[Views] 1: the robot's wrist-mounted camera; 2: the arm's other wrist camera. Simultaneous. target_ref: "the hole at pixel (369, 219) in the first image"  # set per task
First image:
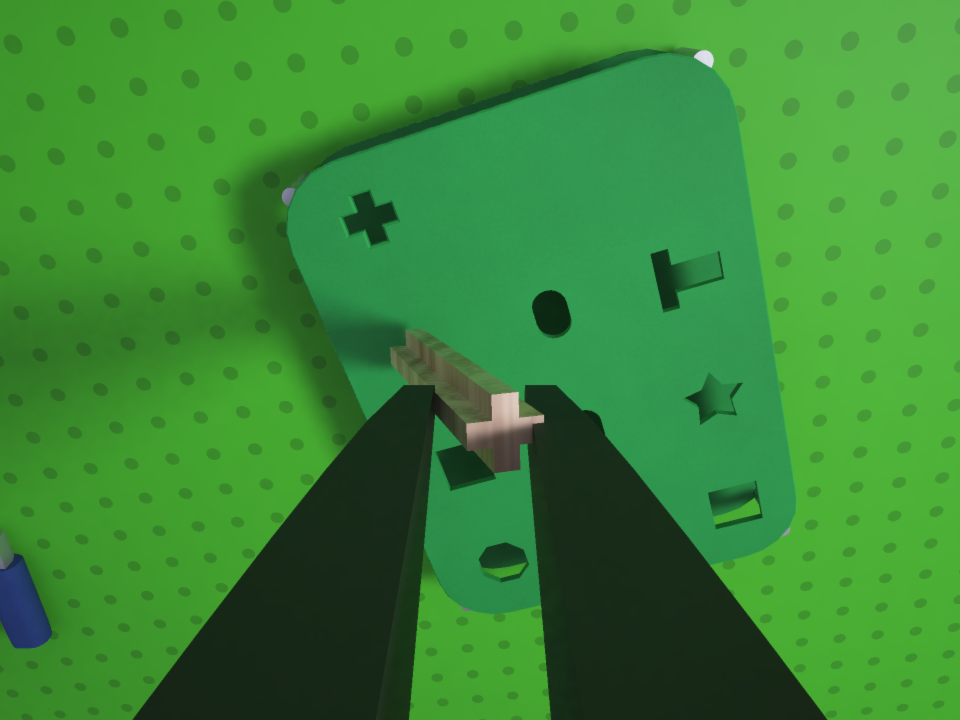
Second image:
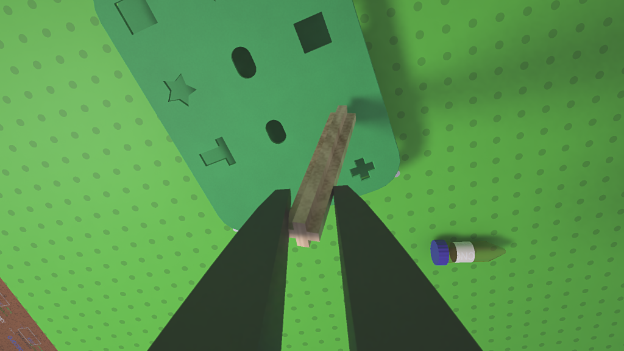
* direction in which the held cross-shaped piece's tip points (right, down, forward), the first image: [-0.27, -0.17, 0.95]

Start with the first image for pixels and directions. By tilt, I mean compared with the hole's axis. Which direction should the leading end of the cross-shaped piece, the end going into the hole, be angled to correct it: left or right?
right
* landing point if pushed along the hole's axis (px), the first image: (417, 342)

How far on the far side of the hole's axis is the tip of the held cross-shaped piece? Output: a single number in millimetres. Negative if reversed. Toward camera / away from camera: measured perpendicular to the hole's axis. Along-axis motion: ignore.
28.9
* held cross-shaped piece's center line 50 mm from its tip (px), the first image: (460, 393)

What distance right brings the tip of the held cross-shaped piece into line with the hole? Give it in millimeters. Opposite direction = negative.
-22.0
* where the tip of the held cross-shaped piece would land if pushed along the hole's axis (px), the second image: (342, 112)
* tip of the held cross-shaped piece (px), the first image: (415, 353)
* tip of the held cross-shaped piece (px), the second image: (343, 116)

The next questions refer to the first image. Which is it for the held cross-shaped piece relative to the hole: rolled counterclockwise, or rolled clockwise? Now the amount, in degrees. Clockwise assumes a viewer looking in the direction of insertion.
clockwise, 18°

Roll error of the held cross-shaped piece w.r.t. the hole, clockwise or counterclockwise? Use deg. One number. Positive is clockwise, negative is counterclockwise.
18
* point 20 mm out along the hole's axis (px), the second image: (367, 185)
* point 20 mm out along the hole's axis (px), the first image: (357, 241)

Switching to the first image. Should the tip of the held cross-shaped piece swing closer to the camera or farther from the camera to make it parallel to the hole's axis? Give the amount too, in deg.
closer, 20°

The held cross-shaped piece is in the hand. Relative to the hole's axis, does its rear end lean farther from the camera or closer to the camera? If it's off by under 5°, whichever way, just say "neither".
closer
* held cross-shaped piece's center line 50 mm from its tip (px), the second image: (320, 179)
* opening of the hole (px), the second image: (362, 169)

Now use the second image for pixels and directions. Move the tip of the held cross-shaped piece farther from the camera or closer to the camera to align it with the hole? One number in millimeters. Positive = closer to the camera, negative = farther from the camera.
-36.3

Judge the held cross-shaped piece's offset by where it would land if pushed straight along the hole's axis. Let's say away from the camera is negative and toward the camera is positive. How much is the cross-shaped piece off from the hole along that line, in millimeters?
+36.3 mm
